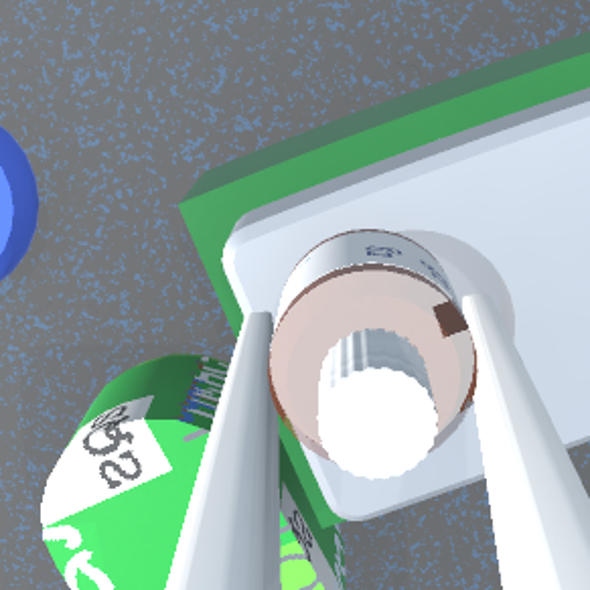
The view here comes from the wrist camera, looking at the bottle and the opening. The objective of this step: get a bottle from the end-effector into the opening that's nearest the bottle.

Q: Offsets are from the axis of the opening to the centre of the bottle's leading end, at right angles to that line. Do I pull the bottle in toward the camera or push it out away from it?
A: Push it out away from the camera, 3 mm.
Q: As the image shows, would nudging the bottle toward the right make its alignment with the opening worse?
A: No
